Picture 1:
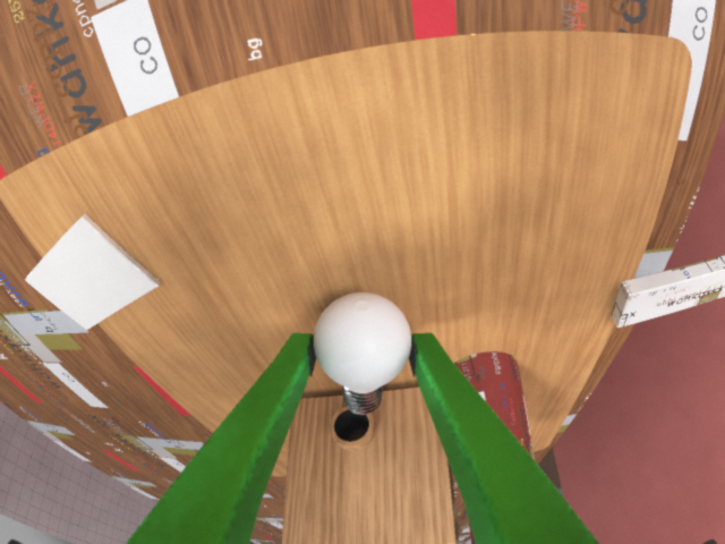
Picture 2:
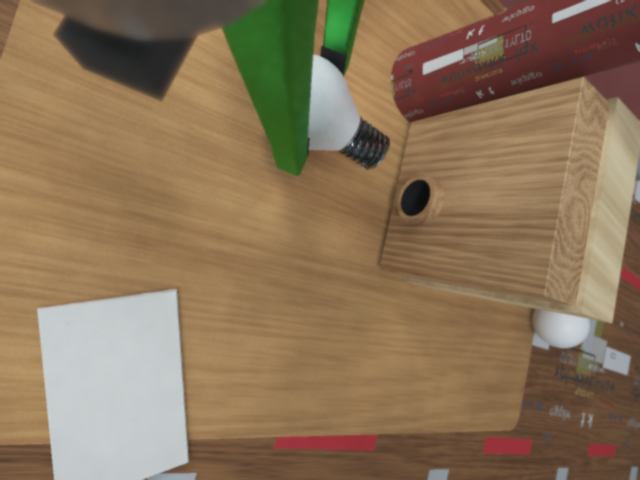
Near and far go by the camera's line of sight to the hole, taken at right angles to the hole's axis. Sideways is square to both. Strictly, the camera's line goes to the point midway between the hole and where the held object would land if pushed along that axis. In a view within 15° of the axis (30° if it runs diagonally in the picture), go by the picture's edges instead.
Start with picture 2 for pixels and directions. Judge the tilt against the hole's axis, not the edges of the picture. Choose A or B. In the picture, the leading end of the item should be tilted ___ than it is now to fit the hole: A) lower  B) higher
B
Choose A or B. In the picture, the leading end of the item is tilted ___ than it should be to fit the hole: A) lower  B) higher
A
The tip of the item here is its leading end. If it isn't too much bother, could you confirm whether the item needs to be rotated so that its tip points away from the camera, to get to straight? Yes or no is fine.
Yes
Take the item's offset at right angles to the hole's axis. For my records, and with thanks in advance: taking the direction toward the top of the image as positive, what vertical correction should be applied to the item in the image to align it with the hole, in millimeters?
-10.4 mm
